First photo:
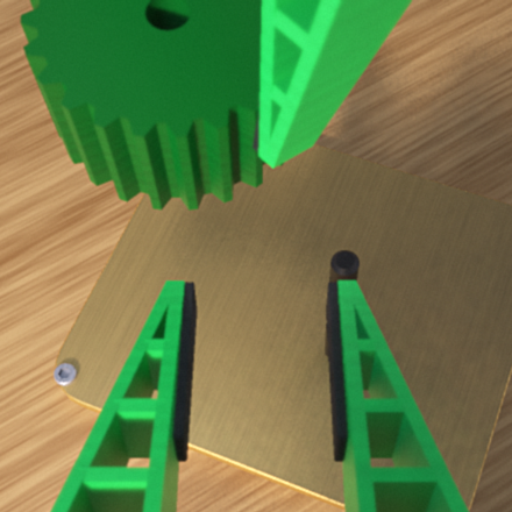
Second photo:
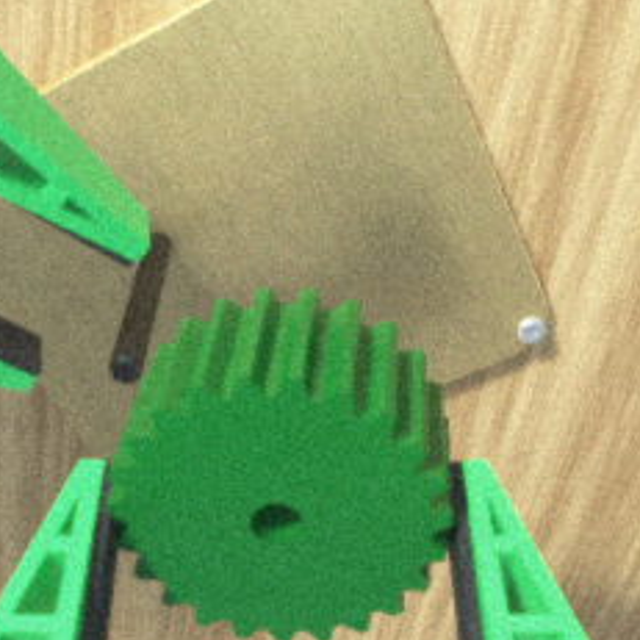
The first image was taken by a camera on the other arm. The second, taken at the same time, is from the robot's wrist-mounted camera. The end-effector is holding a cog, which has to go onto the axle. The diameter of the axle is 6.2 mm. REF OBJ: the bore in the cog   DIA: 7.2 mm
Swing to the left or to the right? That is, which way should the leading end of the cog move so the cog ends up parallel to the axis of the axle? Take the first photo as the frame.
right
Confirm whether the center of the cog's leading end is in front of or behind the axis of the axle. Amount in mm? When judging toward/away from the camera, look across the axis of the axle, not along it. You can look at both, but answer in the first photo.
behind, 16.4 mm
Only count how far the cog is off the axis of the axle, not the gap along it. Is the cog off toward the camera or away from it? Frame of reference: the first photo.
away
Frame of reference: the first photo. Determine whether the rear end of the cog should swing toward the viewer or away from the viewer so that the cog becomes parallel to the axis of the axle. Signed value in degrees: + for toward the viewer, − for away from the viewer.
-3
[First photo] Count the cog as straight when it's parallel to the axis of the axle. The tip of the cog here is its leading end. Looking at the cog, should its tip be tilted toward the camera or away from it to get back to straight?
toward
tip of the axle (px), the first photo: (345, 260)
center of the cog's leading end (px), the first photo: (181, 99)
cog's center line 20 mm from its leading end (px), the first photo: (169, 22)
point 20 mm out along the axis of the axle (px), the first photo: (350, 211)
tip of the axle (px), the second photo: (124, 372)
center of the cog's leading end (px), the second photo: (292, 427)
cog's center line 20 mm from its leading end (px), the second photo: (278, 513)
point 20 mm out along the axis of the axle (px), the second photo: (107, 437)
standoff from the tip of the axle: 35.7 mm
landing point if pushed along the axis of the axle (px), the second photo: (297, 307)
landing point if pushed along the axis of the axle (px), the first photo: (202, 203)
